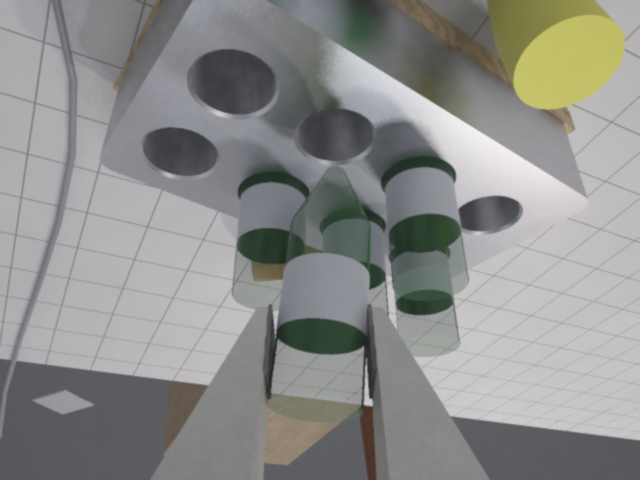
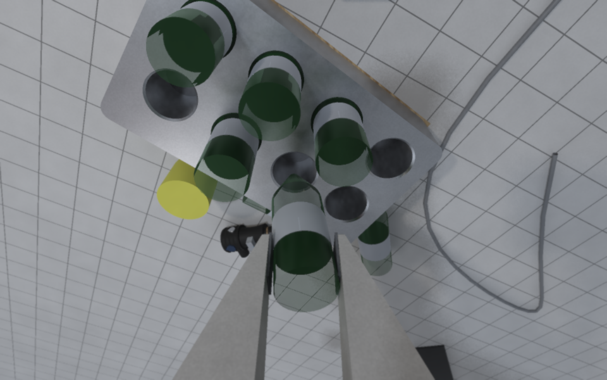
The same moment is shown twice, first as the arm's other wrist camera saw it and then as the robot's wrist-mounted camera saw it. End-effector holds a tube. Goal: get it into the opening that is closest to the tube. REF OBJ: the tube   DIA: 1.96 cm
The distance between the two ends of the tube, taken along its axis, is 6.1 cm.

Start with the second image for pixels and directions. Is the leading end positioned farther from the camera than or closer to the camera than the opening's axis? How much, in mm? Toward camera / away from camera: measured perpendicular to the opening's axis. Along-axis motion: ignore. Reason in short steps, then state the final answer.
The second image: leading end at (293, 178), opening at (294, 172)
The first image: leading end at (335, 172), opening at (335, 138)
Let g be the gap along the axis, d the offset away from the second image's camera, and s the offset to the right in the second image
s ≈ -0.2 mm
In the second image it looks 2.4 mm out along the axis: 0.52 g + 0.86 d = 2.4
In the first image it looks 8.5 mm out along the axis: 0.73 g - 0.68 d - 0.06 s = 8.5
Solving: g = 9.1 mm, d = -2.7 mm
Answer: Closer, 2.7 mm

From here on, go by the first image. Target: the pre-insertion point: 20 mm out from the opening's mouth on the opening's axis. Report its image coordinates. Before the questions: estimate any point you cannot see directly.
(336, 199)

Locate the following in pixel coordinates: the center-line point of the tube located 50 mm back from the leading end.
(319, 355)

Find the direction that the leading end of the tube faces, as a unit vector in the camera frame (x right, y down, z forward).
[0.08, -0.84, 0.54]

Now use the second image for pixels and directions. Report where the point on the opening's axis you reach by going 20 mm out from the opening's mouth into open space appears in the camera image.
(293, 198)

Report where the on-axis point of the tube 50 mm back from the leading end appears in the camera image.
(303, 262)

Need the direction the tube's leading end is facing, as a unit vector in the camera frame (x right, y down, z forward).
[-0.08, -0.56, 0.83]

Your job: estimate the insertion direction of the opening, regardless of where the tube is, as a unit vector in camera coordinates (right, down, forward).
[0.00, -0.56, 0.83]

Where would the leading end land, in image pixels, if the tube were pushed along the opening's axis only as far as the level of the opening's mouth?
(294, 167)

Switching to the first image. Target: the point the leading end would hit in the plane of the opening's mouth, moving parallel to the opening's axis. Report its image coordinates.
(335, 145)
